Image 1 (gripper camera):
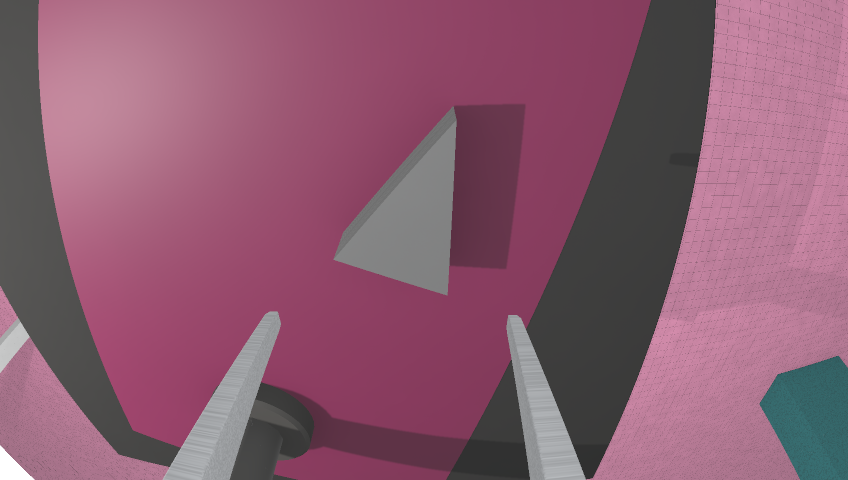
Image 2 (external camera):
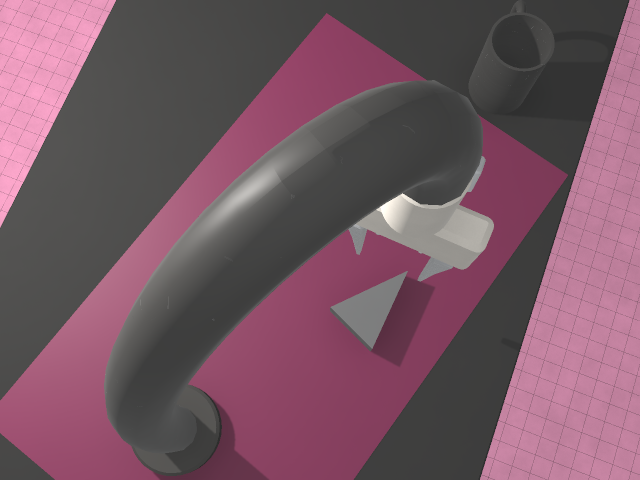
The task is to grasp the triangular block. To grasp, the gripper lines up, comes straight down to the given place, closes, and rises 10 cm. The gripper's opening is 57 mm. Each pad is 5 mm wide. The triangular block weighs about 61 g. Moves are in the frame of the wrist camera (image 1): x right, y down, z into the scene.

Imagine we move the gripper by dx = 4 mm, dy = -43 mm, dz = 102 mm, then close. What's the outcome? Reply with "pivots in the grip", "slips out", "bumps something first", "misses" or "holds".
holds

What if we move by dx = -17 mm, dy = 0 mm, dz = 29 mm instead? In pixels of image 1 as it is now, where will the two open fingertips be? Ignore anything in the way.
(261, 300) and (435, 304)

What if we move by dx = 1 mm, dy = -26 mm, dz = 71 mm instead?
(337, 225) and (476, 225)

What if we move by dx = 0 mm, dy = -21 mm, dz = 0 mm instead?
(277, 233) and (508, 234)

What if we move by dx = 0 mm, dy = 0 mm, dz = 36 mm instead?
(314, 299) and (486, 301)

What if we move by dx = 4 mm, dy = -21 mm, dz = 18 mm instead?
(310, 234) and (508, 235)

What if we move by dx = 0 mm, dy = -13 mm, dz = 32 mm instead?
(311, 261) and (488, 262)

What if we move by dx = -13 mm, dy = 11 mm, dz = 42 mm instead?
(284, 326) and (444, 330)

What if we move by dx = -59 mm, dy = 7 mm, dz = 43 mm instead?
(178, 309) and (314, 317)
